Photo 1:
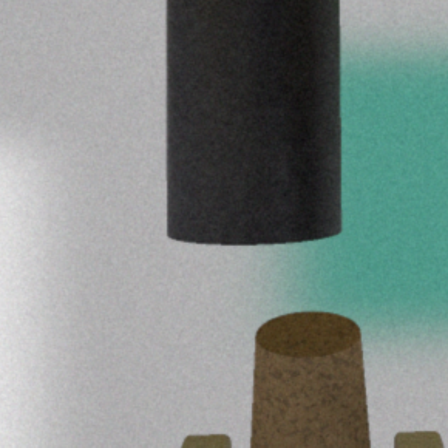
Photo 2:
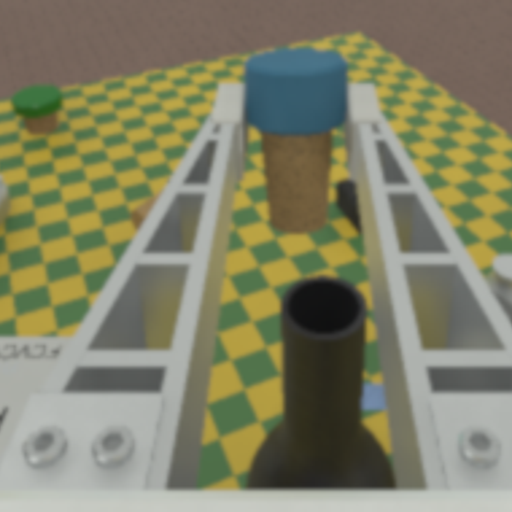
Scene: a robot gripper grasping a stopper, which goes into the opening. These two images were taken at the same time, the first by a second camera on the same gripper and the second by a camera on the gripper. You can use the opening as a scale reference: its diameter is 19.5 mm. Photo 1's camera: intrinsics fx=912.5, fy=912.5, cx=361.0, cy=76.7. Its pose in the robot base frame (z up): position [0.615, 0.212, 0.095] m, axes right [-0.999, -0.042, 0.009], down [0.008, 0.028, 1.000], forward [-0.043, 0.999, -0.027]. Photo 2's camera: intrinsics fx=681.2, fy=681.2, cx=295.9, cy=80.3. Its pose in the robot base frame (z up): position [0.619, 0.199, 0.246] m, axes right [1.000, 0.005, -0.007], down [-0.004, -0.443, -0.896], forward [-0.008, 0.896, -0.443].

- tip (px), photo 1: (308, 333)
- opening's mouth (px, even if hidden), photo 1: (255, 231)
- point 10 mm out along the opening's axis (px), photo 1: (255, 307)
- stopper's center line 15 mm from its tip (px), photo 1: (310, 426)
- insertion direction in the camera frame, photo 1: [-0.01, -1.00, 0.03]
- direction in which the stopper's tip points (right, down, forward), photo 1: [-0.01, -0.99, -0.16]
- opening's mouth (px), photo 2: (323, 305)
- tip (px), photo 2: (298, 220)
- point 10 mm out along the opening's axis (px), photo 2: (324, 276)
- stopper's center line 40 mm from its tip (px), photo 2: (295, 78)
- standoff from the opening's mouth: 17.1 mm
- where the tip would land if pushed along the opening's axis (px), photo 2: (298, 268)
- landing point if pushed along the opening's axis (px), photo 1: (307, 217)

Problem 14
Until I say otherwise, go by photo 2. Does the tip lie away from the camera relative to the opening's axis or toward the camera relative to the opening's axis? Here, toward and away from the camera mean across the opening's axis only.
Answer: away

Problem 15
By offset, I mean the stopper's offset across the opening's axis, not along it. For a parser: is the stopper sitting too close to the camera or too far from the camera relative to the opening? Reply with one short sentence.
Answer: It is too far from the camera.

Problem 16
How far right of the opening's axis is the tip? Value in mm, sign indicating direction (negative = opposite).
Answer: -6.9

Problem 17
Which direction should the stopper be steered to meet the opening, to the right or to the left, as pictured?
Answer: It should be steered to the right.

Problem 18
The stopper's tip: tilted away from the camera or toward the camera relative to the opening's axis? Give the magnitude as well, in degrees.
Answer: toward, 11°

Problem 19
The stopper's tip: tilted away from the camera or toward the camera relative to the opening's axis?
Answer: toward

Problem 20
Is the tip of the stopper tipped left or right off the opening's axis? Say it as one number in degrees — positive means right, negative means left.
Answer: 1
